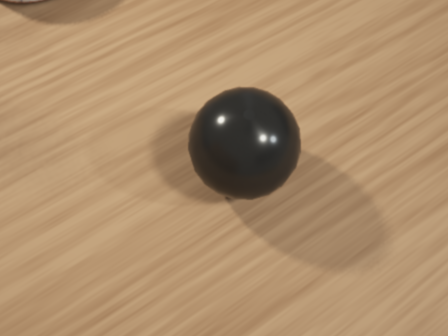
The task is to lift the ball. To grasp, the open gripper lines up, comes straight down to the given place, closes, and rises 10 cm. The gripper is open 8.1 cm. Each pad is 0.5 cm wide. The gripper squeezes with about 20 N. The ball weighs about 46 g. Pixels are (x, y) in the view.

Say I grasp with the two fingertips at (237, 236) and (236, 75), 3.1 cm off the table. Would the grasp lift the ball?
Yes.
